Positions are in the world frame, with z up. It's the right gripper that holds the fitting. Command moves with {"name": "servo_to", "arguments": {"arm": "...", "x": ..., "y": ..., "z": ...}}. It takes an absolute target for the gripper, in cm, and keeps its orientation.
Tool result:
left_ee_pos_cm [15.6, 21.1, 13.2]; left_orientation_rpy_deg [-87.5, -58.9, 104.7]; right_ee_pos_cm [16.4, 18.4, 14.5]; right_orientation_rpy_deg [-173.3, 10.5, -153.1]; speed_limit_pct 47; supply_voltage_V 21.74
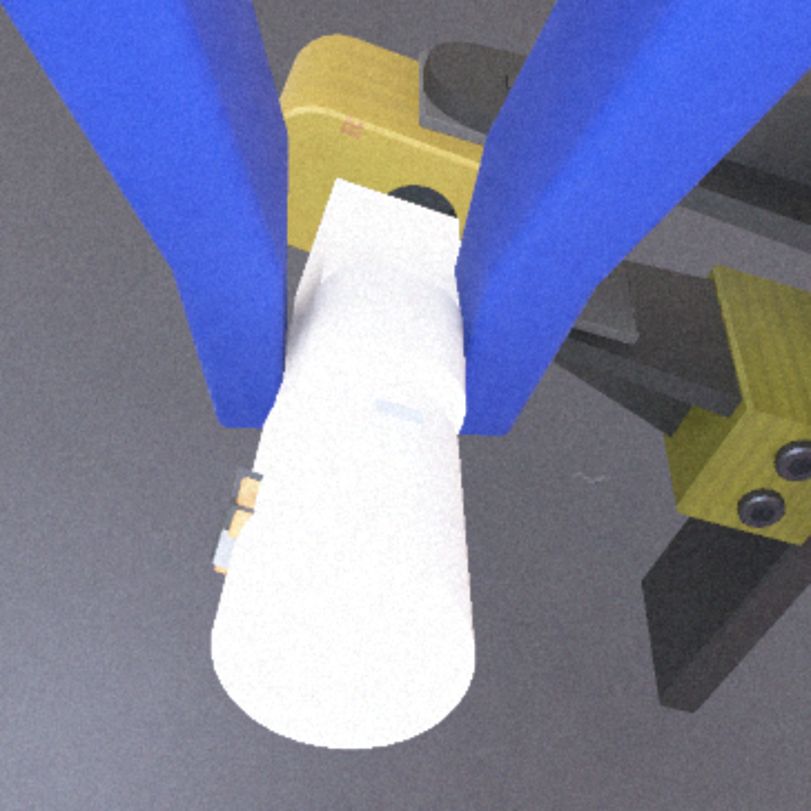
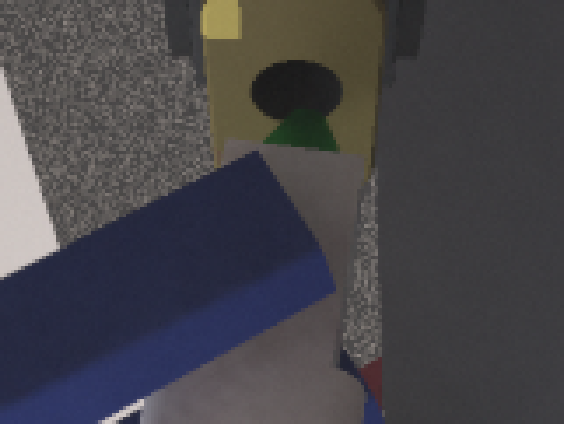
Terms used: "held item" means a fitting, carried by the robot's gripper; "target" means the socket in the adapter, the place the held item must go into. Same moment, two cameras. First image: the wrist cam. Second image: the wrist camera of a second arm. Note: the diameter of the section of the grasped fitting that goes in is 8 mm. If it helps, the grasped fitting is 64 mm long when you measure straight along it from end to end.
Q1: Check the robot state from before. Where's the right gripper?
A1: [16.4, 18.4, 14.5]
